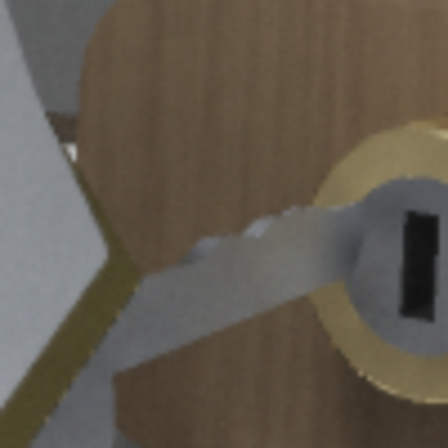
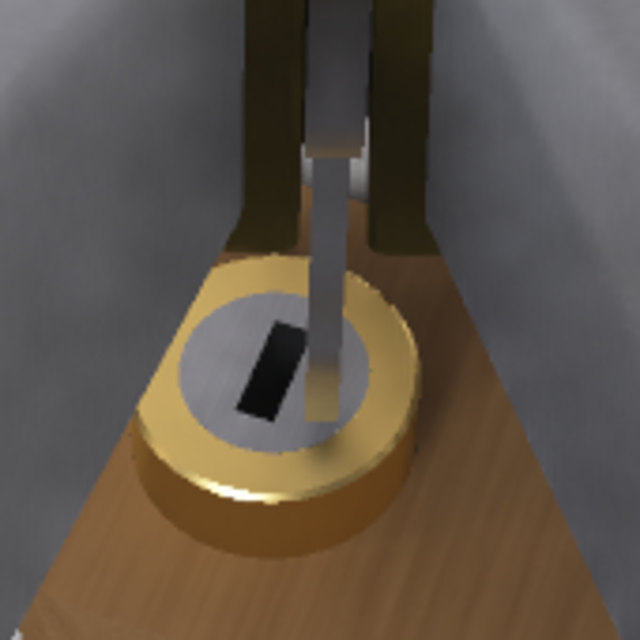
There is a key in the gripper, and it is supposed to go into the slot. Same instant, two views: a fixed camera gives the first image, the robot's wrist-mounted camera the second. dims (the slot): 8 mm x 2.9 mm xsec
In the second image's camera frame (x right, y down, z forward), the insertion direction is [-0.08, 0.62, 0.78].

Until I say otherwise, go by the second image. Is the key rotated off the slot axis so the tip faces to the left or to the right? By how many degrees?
1 degree left

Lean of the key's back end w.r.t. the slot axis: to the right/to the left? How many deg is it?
1 degree right

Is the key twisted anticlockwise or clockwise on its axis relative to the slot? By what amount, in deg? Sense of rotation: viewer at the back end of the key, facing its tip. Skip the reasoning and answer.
18 degrees anticlockwise

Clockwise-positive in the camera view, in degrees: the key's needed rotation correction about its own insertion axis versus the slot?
18°

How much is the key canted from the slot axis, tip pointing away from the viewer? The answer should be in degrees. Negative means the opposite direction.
-3

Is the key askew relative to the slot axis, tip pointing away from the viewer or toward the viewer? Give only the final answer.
toward

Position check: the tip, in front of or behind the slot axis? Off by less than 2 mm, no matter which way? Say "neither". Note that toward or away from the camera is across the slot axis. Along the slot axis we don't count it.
in front

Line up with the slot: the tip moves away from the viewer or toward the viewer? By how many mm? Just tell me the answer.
4.6 mm away
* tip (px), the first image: [349, 218]
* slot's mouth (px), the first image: [419, 266]
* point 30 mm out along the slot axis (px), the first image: [188, 339]
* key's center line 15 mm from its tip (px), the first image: [238, 261]
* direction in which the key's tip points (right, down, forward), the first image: [0.63, -0.19, 0.75]
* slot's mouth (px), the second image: [274, 371]
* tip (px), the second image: [321, 408]
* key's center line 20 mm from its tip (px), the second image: [329, 223]
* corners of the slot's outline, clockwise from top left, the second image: [274, 320], [313, 332], [273, 423], [234, 411]
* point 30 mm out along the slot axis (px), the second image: [274, 104]
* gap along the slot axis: 2.5 mm
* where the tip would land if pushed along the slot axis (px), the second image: [320, 427]
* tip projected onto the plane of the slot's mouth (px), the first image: [367, 213]
